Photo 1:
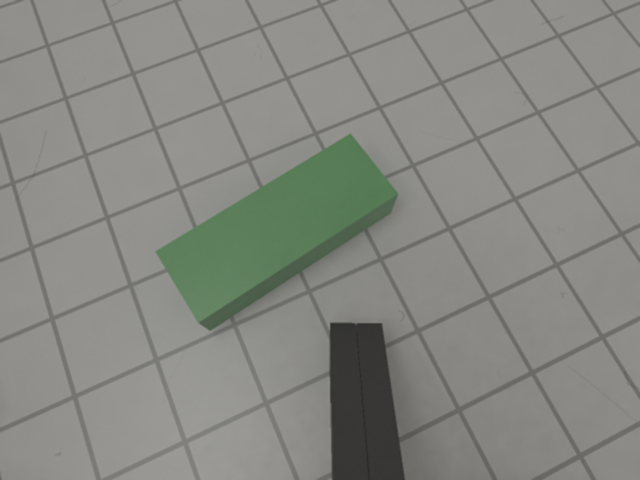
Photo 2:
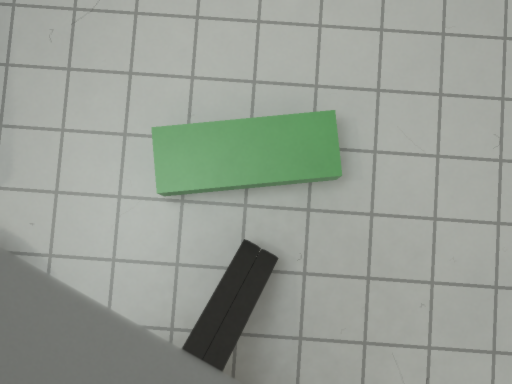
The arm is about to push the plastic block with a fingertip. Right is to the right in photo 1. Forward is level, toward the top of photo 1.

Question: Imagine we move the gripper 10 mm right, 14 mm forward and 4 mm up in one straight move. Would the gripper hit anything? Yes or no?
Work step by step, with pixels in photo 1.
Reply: Path of the gripper's tip: (354, 334) to (390, 281)
Height above the table: 6 mm to 9 mm
Nothing is in the way.
Answer: No

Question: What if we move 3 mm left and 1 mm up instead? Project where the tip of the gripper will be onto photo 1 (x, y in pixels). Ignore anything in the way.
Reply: (345, 333)

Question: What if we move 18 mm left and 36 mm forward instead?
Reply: (293, 215)
